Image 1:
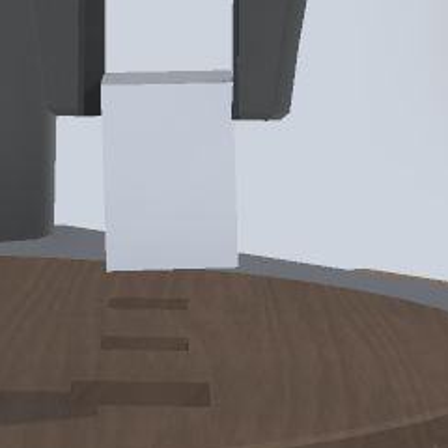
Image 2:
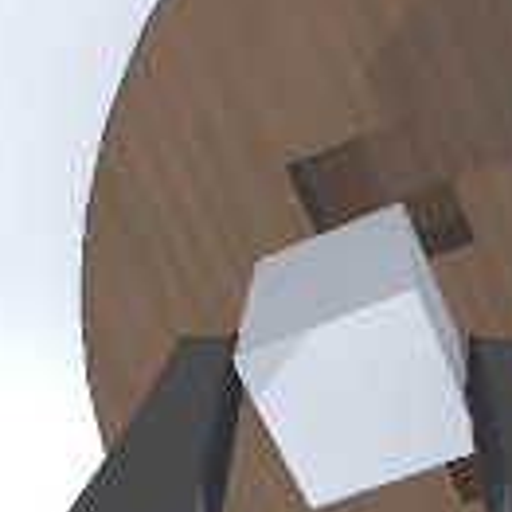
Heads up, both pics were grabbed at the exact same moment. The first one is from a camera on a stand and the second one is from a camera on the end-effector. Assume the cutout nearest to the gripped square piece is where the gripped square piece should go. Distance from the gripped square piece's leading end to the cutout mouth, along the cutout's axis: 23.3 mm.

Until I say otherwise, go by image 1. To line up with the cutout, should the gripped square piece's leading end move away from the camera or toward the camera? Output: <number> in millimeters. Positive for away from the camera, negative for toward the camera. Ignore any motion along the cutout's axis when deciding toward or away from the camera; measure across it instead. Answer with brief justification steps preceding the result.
Image 1: leading end at (172, 258), cutout at (139, 393)
Image 2: leading end at (359, 298), cutout at (381, 203)
Let g be the gap along the axis, d the offset away from image 1's camera, and s the offset to the right in image 1
s ≈ 5.1 mm
In image 1 it looks 23.6 mm out along the axis: 0.98 g + 0.18 d = 23.6
In image 2 it looks 13.7 mm out along the axis: 0.36 g + 0.86 d + 0.37 s = 13.7
Solving: g = 23.4 mm, d = 4.0 mm
=> -4.0
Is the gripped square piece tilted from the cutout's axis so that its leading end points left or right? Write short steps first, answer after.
Leading end at (172, 258)
30 mm back along its center line: (167, 87)
If it were straight, that would be at (176, 87)
The difference has a component of 9.0 px left
At about 5.81 px/mm, that's 9.0 / 5.81 = 1.5 mm
Its rear end leans asin(1.5 / 30) = 3° that way, so its leading end points right
=> Right
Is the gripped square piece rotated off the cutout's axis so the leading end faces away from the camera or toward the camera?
Away
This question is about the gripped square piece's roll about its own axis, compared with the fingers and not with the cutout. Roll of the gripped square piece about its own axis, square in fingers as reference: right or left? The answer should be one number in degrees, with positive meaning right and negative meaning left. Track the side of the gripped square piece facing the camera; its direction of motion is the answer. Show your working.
Across its leading end, its midline runs from (108, 260) to (236, 256)
Square in the fingers, that would run from (114, 255) to (231, 260)
So it's rolled about 23° right
=> 23
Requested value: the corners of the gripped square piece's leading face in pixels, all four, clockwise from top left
(110, 249), (235, 246), (237, 267), (106, 271)
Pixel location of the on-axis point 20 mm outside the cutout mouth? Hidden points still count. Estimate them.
(142, 279)
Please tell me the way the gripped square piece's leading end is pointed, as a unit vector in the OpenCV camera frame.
[0.01, 0.99, 0.15]
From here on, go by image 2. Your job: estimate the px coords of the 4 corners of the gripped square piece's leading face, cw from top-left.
(257, 260), (401, 202), (457, 335), (320, 387)
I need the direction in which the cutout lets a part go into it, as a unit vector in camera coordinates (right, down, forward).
[0.07, -0.50, 0.86]
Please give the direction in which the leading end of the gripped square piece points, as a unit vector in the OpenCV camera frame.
[0.04, -0.45, 0.89]
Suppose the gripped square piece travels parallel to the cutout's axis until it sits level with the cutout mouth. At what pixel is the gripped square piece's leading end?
(363, 236)
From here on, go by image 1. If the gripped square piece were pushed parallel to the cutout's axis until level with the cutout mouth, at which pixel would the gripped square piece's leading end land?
(169, 389)
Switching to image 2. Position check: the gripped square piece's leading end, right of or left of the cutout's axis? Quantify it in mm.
2.9 mm left
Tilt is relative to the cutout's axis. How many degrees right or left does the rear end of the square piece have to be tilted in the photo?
2° left.
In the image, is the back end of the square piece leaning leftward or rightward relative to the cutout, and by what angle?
Rightward, 2°
